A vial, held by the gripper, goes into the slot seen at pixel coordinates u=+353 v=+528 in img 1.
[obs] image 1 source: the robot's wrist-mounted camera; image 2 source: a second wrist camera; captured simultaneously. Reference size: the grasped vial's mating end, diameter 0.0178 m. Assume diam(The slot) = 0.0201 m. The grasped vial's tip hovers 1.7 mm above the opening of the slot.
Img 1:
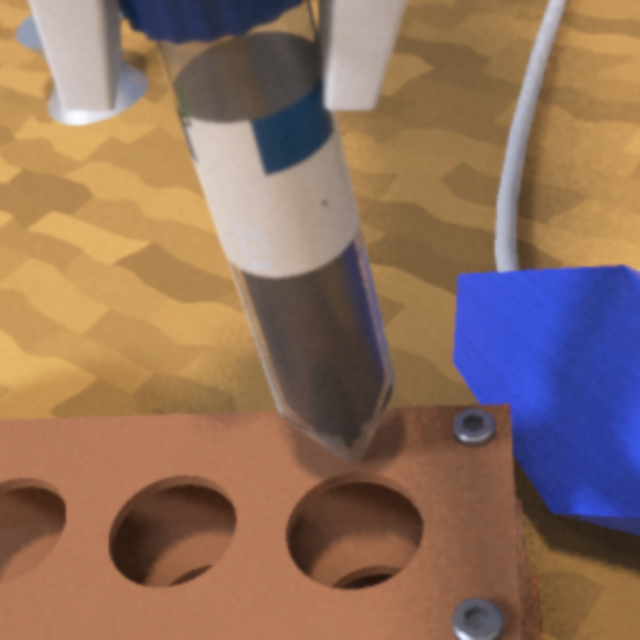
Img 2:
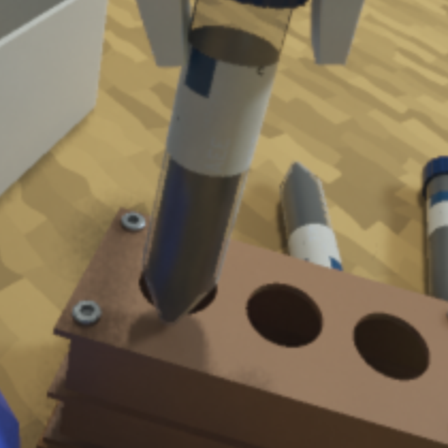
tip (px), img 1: [352, 449]
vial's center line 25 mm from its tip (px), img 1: [322, 342]
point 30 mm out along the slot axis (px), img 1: [316, 384]
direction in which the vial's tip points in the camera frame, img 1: [0.23, 0.76, 0.61]
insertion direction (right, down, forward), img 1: [0.22, 0.81, 0.55]
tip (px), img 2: [169, 318]
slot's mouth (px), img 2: [178, 282]
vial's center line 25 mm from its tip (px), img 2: [188, 236]
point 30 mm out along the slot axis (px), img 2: [199, 192]
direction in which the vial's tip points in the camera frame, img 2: [-0.23, 0.87, 0.44]
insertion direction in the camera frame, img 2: [-0.22, 0.83, 0.51]
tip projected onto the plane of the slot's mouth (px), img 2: [167, 323]
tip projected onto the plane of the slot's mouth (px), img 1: [354, 457]

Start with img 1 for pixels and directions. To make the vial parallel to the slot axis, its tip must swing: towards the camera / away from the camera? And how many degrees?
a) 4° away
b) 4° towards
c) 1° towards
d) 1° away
b

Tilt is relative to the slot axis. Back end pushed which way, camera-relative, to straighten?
Away from the camera.

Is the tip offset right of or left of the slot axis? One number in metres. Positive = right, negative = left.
0.0026

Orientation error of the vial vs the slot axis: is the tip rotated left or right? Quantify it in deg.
1° right

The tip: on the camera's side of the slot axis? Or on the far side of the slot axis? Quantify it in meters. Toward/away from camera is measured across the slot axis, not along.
0.0128 m to the far side

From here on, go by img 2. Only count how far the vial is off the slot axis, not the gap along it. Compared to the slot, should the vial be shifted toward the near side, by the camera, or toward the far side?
Toward the far side, 13.0 mm.

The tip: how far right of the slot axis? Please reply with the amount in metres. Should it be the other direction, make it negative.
-0.0004

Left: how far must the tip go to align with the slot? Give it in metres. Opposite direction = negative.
-0.0004
